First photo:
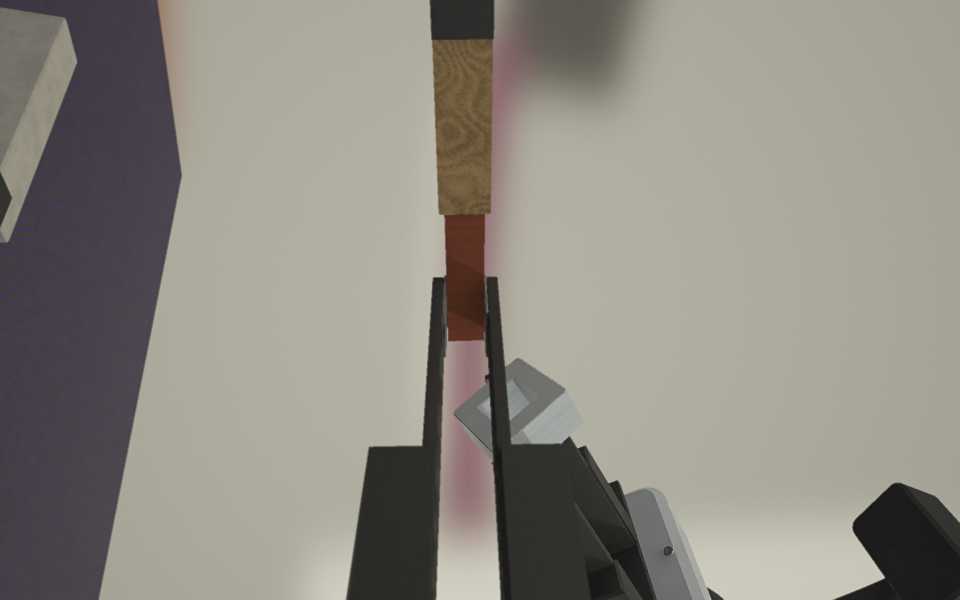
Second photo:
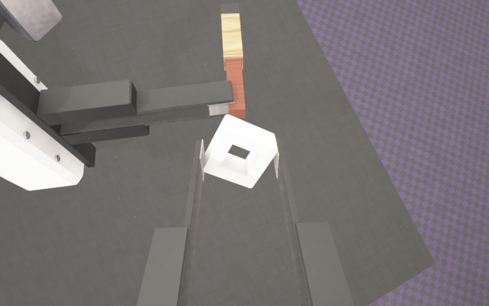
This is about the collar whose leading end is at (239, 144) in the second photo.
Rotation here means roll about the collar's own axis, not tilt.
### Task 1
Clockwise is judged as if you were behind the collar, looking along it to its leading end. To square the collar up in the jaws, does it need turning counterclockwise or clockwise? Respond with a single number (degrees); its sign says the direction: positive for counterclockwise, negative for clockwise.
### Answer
28
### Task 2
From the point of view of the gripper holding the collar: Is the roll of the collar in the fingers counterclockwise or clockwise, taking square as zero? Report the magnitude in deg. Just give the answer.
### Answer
Clockwise, 28°
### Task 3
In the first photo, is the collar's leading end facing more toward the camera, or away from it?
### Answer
Toward
